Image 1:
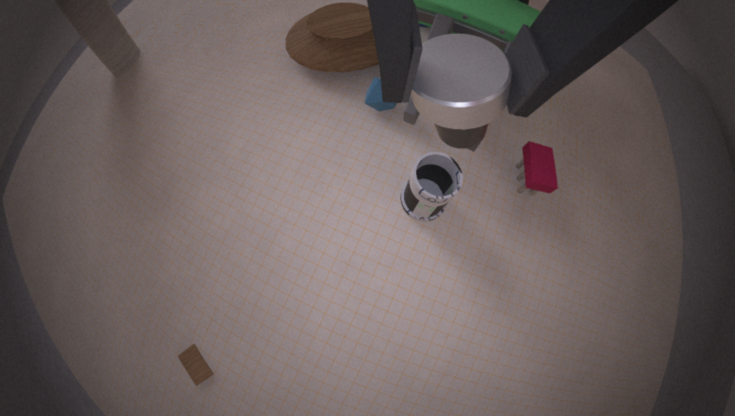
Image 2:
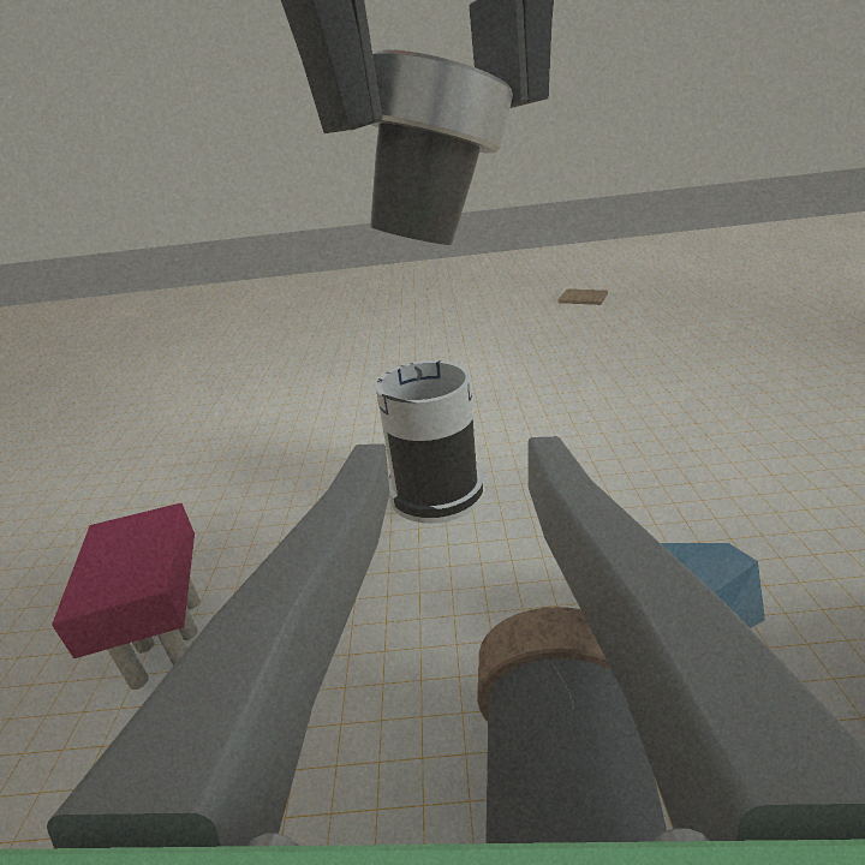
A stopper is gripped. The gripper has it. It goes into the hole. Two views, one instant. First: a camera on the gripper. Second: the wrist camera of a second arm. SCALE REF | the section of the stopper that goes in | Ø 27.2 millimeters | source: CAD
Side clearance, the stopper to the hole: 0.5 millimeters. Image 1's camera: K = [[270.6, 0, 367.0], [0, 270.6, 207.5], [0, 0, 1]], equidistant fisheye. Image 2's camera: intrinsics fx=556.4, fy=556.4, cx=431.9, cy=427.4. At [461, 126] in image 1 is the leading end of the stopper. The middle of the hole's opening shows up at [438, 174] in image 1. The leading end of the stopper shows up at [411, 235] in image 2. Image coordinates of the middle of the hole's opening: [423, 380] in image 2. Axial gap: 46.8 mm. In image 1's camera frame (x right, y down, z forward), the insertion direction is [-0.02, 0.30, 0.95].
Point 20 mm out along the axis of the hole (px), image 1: [447, 159]
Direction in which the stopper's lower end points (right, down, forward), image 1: [0.32, 0.30, 0.90]
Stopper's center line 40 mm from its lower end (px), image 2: [441, 74]
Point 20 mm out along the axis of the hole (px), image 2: [416, 322]
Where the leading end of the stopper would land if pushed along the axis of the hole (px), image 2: [428, 383]
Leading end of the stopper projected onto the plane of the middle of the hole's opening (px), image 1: [437, 169]
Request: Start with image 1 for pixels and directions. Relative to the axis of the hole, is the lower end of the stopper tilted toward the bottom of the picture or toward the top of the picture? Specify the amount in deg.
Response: Down, 0.7 deg
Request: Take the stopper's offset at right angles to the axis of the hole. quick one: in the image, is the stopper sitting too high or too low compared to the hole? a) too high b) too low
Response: a
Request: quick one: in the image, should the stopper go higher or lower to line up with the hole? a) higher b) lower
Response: b
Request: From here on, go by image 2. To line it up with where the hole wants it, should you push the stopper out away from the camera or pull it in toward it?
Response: Push out
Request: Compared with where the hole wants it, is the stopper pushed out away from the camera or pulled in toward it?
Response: Pulled in
